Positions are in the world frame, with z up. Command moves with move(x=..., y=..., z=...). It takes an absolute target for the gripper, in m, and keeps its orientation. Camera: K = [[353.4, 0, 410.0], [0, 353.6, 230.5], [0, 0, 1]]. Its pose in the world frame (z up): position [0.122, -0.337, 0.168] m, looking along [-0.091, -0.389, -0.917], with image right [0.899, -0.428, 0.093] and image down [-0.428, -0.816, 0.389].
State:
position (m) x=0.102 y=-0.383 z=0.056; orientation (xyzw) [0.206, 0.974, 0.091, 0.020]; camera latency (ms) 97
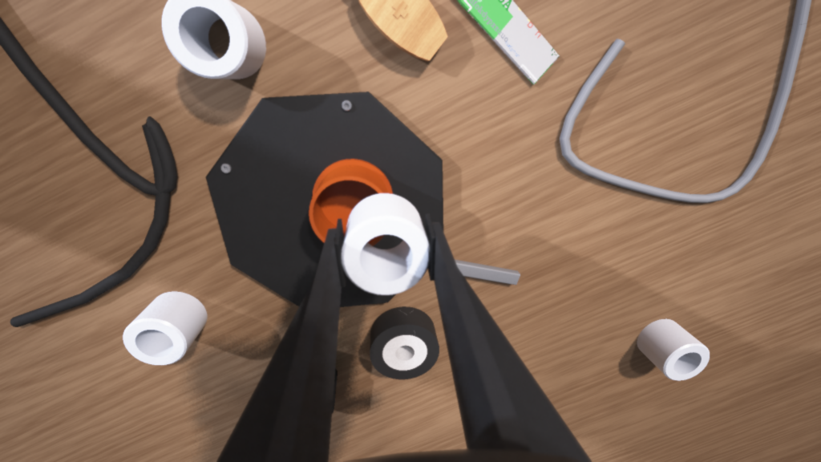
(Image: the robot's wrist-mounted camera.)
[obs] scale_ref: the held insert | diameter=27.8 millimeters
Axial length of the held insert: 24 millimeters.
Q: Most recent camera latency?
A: 97 ms
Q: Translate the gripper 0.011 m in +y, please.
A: move(x=0.102, y=-0.372, z=0.056)
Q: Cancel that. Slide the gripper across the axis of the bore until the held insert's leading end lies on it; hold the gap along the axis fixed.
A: move(x=0.090, y=-0.377, z=0.056)
